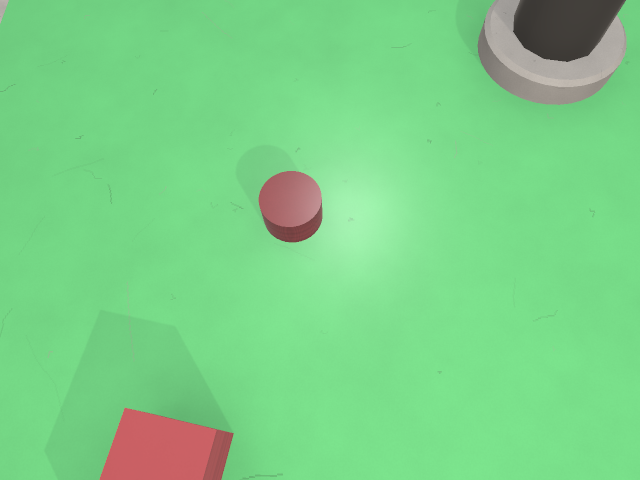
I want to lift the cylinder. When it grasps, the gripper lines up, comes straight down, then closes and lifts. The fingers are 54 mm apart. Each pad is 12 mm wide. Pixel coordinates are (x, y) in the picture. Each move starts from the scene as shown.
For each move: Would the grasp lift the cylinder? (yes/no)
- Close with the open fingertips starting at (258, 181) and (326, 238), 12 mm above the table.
yes
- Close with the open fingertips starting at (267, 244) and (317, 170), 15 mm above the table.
yes
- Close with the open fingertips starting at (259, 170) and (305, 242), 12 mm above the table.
yes
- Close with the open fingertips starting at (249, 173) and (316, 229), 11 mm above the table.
yes
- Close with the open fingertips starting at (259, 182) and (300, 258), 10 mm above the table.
yes
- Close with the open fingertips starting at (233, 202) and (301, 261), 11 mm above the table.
no
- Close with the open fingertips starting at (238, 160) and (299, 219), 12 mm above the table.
no
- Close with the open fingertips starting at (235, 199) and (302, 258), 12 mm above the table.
no
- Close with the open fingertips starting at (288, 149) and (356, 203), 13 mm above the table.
no
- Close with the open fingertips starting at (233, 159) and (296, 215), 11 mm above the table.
no
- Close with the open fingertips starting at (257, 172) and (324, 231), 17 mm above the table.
yes
